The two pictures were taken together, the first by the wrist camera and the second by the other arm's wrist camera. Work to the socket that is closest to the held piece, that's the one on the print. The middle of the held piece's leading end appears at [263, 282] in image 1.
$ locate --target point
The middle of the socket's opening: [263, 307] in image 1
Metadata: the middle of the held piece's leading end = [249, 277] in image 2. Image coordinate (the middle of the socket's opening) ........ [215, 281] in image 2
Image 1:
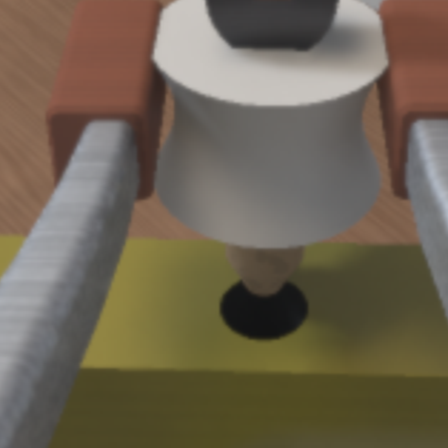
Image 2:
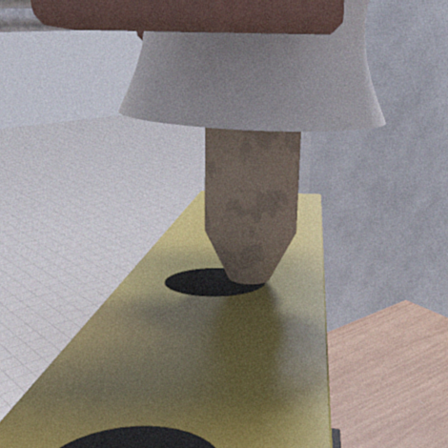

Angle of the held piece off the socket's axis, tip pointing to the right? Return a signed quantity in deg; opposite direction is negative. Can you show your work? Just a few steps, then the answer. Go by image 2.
Tip at [249, 277]
20 mm back along its center line: [255, 72]
If it were straight, that would be at [250, 72]
The difference has a component of 4.2 px to the right
At about 10.76 px/mm, that's 4.2 / 10.76 = 0.4 mm
Its back end leans asin(0.4 / 20) = 1° that way, so its tip points to the left
Answer: -1

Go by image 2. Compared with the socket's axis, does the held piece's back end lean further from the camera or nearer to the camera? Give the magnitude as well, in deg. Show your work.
If it were straight, the held piece would be seen about 73° from end-on
It's seen about 72° from end-on
Its back end leans 73 - 72 = 1° nearer to the camera, so its tip points further from the camera
Answer: 1° nearer
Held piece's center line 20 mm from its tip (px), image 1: [267, 142]
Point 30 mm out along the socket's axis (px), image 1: [264, 89]
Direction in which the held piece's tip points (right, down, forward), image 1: [-0.02, 0.87, 0.49]
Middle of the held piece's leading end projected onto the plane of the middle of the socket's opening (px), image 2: [249, 282]
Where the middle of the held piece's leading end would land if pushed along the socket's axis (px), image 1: [263, 285]

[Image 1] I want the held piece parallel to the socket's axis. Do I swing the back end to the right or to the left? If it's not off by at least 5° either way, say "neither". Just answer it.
neither

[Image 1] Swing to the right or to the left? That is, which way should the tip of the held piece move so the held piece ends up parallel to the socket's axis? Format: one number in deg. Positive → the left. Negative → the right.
-1

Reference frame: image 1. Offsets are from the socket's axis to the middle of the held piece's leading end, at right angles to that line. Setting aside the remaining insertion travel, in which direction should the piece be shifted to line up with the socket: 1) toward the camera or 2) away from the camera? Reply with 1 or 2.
1

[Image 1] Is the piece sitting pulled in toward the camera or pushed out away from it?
Pushed out away from the camera, 3.4 mm.
